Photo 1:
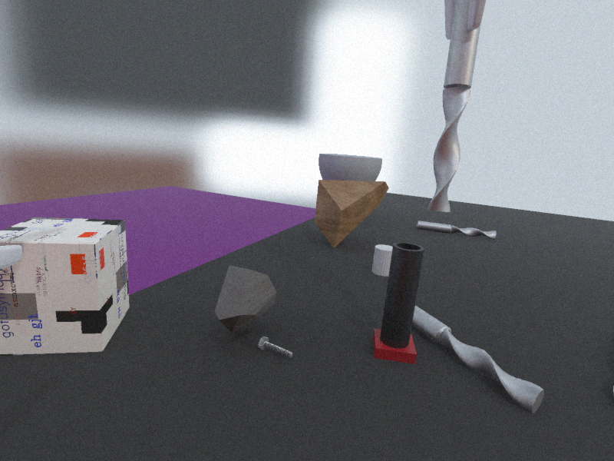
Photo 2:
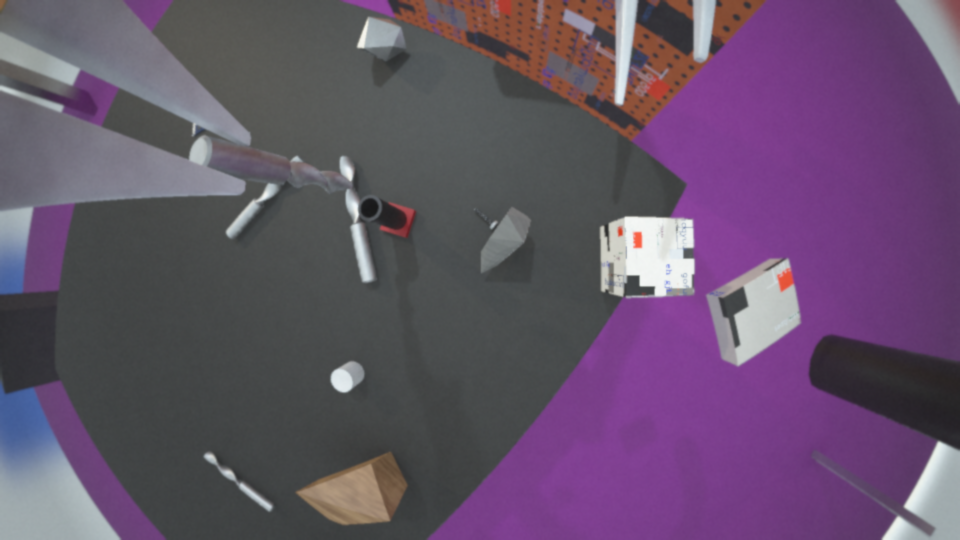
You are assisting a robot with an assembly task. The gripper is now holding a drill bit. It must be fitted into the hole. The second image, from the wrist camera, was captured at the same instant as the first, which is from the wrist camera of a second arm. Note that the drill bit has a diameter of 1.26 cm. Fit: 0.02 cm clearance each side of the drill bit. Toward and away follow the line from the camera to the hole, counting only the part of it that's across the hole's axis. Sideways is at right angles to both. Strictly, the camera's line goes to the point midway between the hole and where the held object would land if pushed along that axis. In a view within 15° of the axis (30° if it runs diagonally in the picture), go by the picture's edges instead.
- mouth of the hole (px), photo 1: [408, 246]
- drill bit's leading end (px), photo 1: [438, 210]
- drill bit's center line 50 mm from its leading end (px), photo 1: [453, 109]
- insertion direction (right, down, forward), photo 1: [-0.08, 0.97, 0.25]
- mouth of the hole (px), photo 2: [369, 207]
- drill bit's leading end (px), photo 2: [343, 185]
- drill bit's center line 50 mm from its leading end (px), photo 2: [293, 173]
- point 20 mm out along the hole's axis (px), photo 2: [356, 202]
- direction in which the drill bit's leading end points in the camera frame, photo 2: [0.12, -0.11, 0.99]
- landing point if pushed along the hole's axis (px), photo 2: [358, 192]
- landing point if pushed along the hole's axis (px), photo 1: [431, 252]

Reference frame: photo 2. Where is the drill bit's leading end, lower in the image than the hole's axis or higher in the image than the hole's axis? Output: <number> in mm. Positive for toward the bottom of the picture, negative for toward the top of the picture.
-5.8

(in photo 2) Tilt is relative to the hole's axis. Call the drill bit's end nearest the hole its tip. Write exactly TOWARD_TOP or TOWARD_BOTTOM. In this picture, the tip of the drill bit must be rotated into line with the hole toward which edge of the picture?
TOWARD_BOTTOM

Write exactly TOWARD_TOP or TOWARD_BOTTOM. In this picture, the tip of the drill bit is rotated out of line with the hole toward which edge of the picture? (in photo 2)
TOWARD_TOP

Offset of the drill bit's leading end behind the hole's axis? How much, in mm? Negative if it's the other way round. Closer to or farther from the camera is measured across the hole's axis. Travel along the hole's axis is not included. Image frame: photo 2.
+11.8

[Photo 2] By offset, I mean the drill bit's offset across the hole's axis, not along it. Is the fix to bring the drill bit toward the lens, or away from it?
Toward the lens, 11.8 mm.
